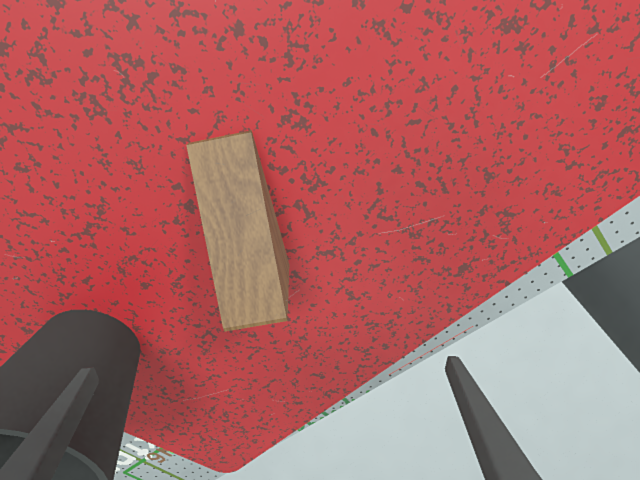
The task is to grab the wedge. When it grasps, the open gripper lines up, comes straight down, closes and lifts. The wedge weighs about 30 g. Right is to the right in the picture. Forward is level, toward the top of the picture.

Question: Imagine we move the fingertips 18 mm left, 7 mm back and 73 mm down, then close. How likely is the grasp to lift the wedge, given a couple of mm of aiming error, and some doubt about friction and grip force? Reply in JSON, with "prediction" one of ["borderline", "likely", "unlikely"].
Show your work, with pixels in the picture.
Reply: Open fingertips: [126, 256] and [358, 251]
Their height above the table: 21 mm
Way in: clear.
The fingers overlap it by 13 mm from their tips.
Width at the pads: 30 mm
Once gripped, the pads press on it about 10° from head-on.
Weight: about 30 g
Center of mass: [246, 243], 2 mm horizontally from the middle of where it's gripped
The pads can hold that.
Answer: {"prediction": "likely"}

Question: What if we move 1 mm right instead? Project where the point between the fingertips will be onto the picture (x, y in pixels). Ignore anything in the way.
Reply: [277, 367]

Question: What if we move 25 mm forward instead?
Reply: [268, 307]
